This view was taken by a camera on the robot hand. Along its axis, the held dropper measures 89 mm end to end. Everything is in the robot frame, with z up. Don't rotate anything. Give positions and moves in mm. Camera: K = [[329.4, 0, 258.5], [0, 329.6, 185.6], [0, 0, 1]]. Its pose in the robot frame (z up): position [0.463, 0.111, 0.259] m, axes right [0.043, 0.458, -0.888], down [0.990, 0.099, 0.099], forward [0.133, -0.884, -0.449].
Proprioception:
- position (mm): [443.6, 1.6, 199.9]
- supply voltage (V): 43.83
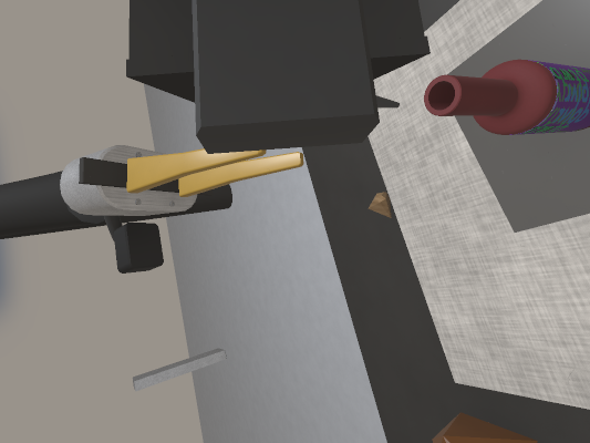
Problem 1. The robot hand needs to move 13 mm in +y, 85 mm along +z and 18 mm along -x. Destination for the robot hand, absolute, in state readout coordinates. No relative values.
[425.6, 14.6, 284.9]

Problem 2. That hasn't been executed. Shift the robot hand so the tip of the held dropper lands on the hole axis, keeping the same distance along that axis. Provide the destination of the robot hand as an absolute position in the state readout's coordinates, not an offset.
[440.9, 12.8, 199.9]
